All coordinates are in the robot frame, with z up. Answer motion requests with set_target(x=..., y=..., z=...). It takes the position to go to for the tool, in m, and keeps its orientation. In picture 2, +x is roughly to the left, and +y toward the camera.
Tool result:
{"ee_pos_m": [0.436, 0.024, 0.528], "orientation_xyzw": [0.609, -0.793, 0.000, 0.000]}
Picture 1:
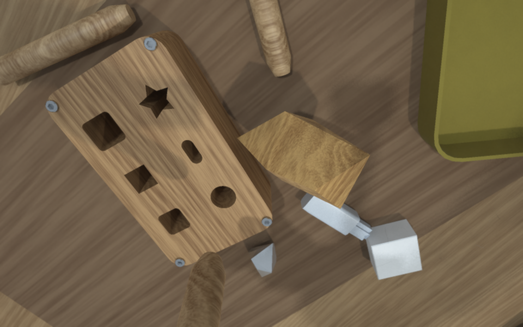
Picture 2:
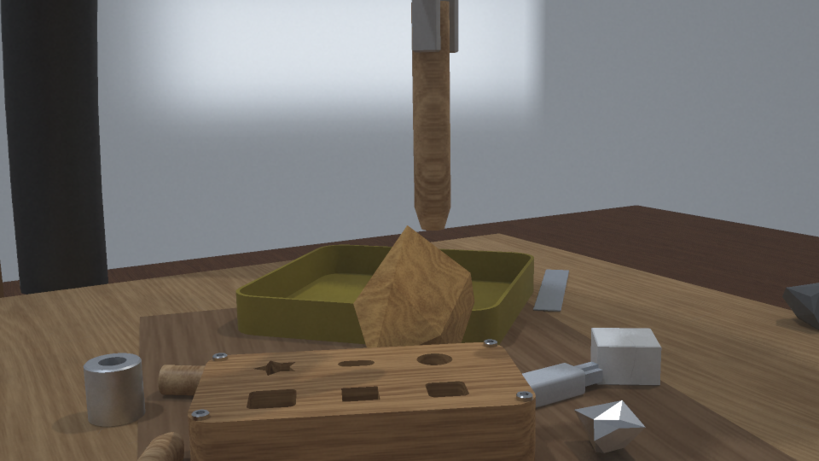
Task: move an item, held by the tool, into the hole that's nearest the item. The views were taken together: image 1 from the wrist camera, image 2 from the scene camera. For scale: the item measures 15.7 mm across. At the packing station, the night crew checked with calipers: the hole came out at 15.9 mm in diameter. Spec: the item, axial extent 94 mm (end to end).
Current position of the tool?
[0.436, 0.024, 0.528]
